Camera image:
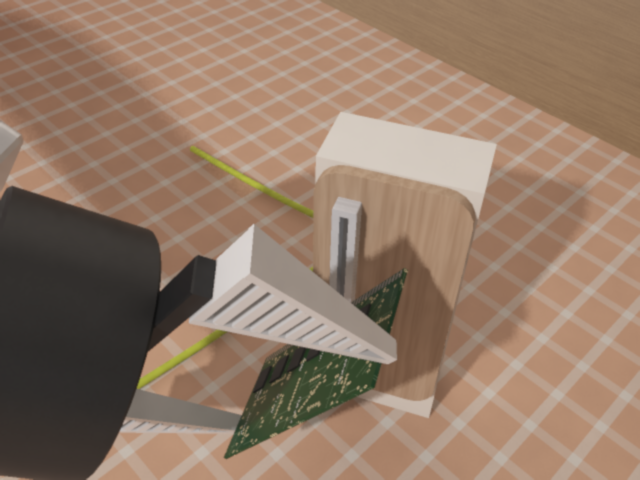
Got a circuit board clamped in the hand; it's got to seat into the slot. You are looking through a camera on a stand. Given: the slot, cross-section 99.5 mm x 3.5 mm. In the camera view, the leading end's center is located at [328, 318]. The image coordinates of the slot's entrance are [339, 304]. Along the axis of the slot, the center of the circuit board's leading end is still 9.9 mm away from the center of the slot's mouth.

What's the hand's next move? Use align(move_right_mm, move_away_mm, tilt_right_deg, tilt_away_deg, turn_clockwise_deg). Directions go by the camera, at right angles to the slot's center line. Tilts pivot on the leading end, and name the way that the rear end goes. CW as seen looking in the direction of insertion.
align(1.8, 1.0, -2, 0, -35)
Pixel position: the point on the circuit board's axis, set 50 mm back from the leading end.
[289, 425]
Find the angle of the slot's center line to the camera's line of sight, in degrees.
52°
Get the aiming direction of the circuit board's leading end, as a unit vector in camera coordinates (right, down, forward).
[0.28, -0.68, 0.68]
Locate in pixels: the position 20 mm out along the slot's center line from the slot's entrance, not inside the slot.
[324, 341]
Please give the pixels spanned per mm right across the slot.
2.4
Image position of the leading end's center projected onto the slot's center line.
[332, 321]
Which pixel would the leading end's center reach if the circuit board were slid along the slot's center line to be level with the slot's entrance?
[336, 300]
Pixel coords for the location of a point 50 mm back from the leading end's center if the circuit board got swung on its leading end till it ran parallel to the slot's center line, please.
[284, 424]
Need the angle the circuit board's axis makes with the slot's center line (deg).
2°
